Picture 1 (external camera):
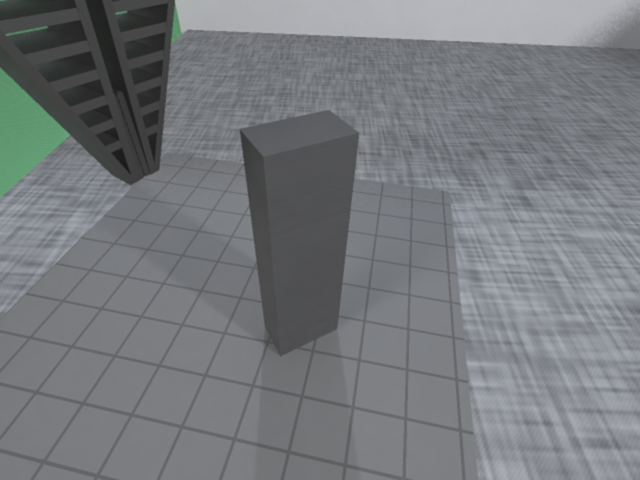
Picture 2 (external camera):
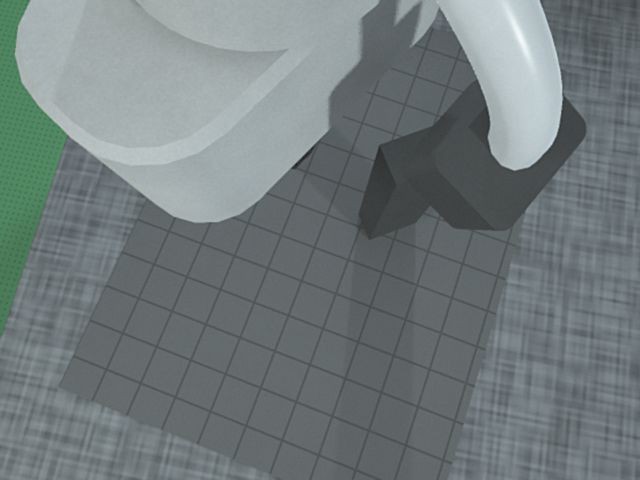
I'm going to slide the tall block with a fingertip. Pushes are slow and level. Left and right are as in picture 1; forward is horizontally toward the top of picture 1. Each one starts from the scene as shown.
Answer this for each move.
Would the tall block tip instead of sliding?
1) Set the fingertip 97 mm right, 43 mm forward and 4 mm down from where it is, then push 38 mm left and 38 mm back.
Yes
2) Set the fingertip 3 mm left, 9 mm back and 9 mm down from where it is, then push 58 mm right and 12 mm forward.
Yes
